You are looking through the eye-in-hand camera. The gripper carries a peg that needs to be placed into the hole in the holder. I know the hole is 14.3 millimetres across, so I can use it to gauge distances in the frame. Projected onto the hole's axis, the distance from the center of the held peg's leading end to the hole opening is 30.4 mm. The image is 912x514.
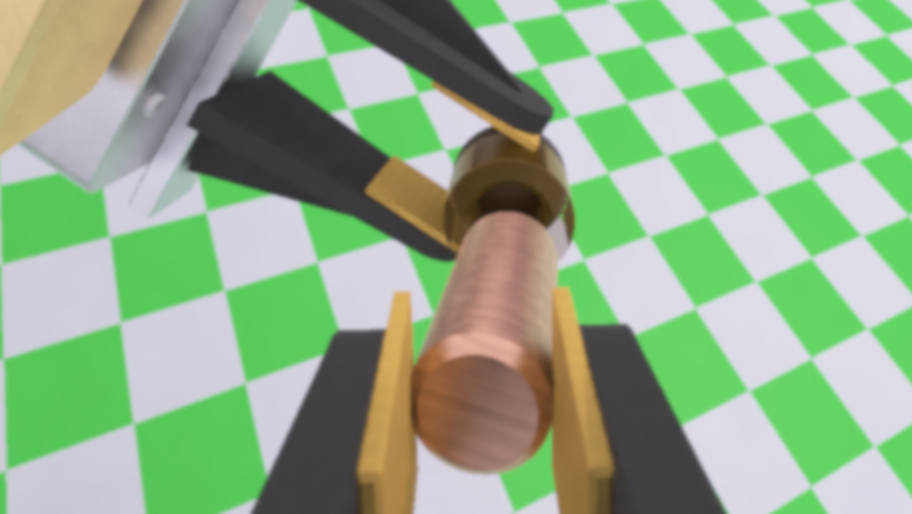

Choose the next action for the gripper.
Swing the peg's tail end 4° right and 5° away from the camera, pivoting on its tip. Shift the peg 8.7 mm away from the camera. Then guide it straight in.
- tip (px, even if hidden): (509, 256)
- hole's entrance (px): (508, 222)
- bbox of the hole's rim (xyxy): [471, 187, 546, 257]
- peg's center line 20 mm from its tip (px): (496, 320)
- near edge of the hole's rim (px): (509, 186)
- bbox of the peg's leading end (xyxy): [471, 218, 548, 293]
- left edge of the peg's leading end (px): (471, 254)
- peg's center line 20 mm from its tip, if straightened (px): (509, 336)
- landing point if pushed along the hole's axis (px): (509, 179)
